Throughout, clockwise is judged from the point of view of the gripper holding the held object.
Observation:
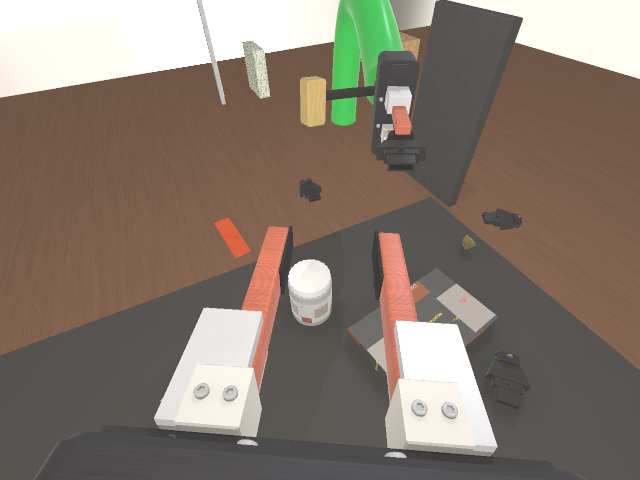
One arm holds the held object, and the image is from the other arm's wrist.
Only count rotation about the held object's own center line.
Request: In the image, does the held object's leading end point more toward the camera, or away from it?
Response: Toward
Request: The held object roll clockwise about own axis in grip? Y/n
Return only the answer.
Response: Yes
